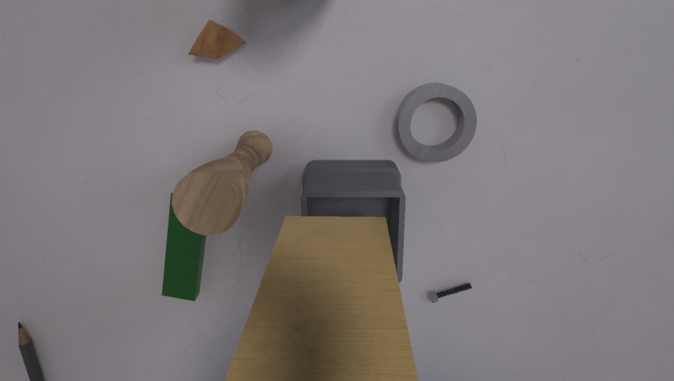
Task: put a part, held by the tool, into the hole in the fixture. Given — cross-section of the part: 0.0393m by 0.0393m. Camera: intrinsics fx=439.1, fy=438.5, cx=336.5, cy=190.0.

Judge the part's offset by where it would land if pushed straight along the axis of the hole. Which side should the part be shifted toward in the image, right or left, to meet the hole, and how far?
Right, 7.6 mm
